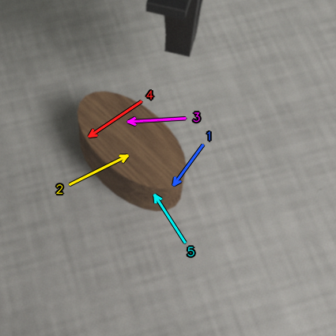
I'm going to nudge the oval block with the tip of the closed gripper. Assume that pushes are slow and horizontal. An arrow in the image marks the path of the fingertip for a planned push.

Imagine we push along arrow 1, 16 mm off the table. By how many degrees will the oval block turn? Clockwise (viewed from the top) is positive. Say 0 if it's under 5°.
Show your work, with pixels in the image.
The push goes from [202, 145] to [173, 184].
In the image, it goes mostly down.
The center of mass is at [130, 150].
The push's line passes right of the center of mass.
Pushing down, right of the center of mass, turns it clockwise.
Answer: 23
